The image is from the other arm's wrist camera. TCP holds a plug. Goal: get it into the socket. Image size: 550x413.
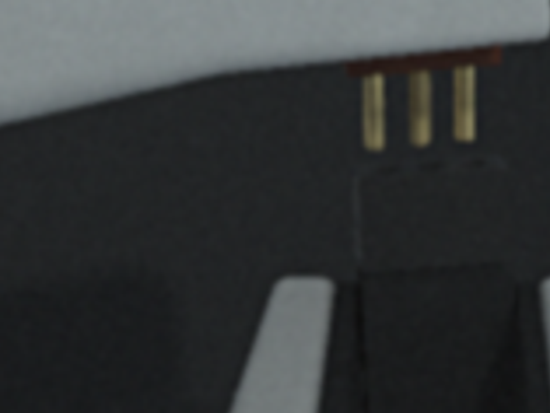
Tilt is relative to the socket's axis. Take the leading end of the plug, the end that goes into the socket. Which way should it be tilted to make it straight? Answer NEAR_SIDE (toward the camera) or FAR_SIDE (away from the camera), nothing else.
NEAR_SIDE

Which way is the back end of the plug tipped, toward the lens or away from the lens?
Toward the lens

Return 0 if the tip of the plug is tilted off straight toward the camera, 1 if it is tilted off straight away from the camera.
1

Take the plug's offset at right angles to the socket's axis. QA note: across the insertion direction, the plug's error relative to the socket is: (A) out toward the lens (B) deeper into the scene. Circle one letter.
A

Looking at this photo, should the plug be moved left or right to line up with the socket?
It should be moved right.

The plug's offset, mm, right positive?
-0.7 mm
